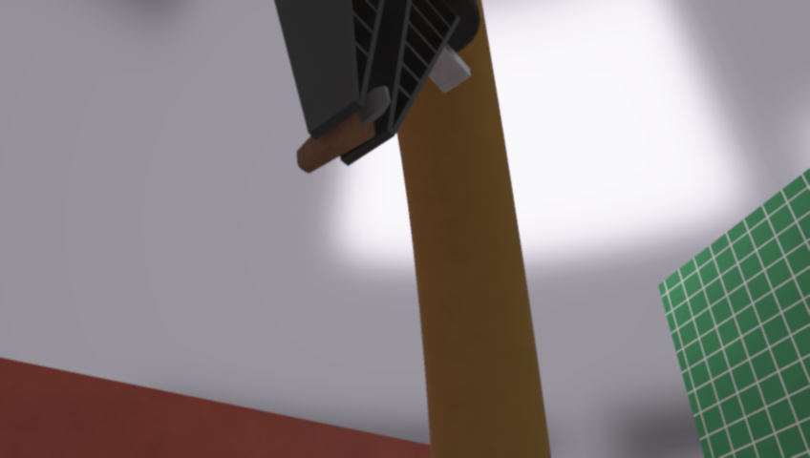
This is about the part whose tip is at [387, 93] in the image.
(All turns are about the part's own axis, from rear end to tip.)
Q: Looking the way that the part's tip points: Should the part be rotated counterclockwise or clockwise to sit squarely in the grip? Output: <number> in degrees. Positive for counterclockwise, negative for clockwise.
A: 9
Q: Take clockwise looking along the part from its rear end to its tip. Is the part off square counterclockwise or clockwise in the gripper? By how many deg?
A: Clockwise, 9 degrees
